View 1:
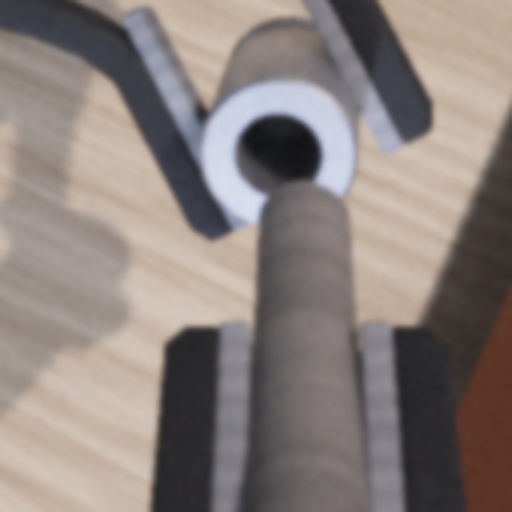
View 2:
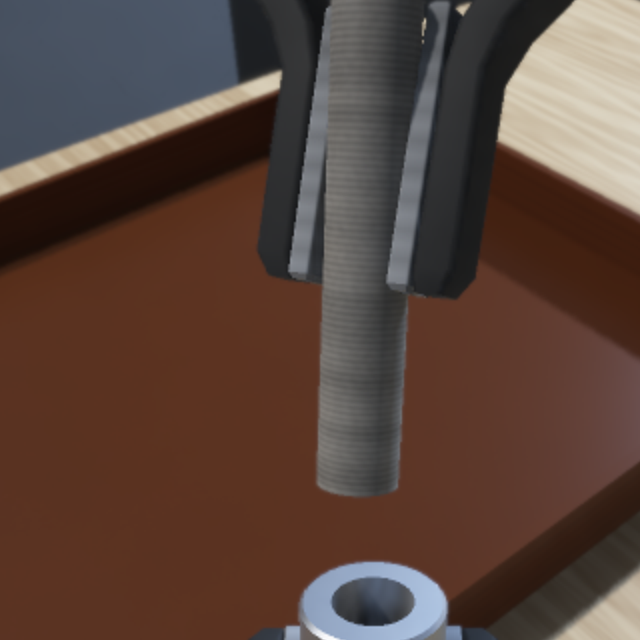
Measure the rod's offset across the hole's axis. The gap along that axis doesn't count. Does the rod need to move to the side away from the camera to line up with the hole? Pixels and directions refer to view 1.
No
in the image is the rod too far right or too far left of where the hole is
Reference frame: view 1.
too far right
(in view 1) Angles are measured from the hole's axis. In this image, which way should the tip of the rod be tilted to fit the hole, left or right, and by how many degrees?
Right, 4 degrees
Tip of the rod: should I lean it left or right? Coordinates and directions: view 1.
Right.
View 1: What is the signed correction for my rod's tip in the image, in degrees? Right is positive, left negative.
4°
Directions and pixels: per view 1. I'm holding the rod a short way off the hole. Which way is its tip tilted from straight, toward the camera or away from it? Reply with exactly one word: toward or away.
toward
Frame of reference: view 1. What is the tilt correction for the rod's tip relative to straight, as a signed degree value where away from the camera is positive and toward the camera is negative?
+10°
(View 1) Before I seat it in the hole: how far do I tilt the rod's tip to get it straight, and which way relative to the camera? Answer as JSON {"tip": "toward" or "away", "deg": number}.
{"tip": "away", "deg": 10}
